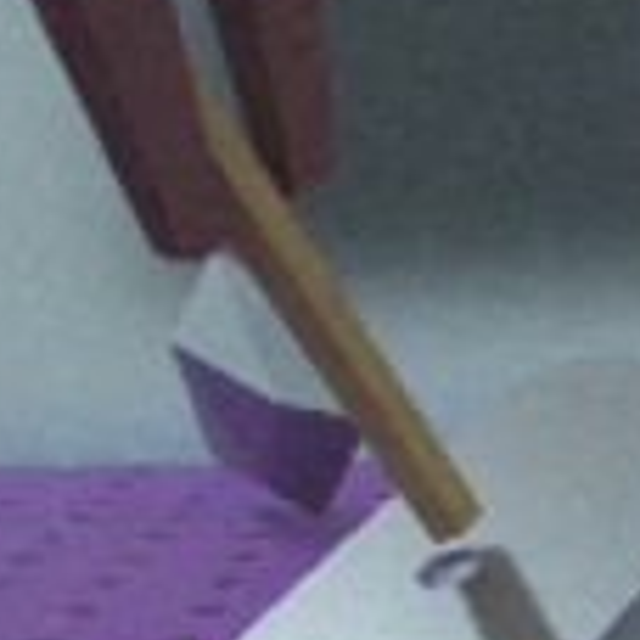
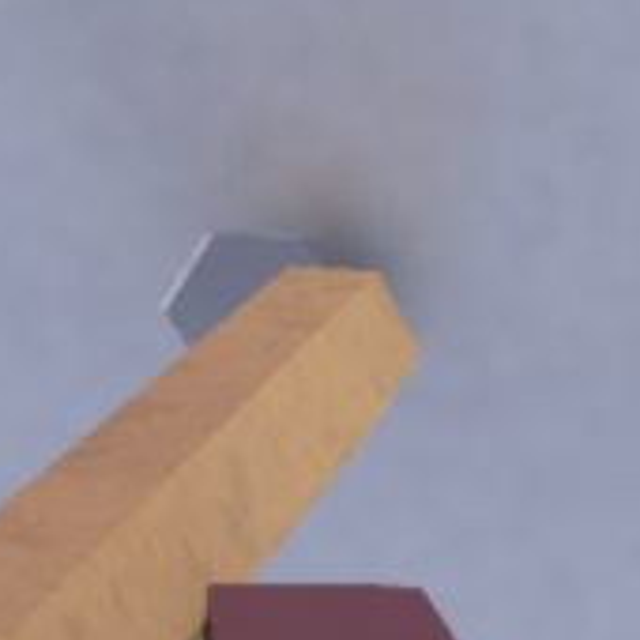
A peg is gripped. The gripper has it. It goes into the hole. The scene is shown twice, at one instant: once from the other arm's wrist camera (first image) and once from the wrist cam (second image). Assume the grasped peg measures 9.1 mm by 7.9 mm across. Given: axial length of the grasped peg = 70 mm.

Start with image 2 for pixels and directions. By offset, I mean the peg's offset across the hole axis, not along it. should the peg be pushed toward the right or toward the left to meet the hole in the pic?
toward the left
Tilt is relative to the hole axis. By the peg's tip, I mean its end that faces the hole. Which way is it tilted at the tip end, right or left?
right
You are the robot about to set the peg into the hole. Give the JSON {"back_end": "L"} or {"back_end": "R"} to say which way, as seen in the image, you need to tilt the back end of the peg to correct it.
{"back_end": "R"}
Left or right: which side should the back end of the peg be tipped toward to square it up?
Right
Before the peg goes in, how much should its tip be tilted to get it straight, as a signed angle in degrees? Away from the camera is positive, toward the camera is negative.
-6°
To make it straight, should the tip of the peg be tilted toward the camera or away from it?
The tip should be tilted 6° toward the camera.
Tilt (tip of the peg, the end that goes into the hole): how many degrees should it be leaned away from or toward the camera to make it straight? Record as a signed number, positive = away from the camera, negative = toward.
-6°
